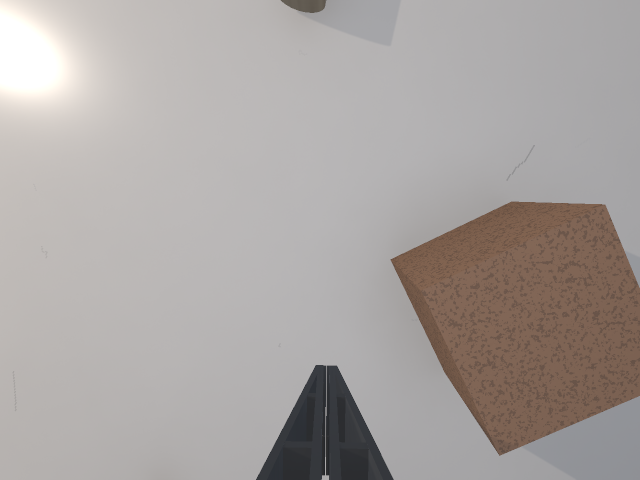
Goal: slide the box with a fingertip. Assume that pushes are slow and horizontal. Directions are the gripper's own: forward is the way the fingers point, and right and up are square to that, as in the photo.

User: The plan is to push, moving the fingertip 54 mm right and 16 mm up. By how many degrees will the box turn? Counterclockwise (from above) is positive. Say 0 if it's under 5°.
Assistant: 0
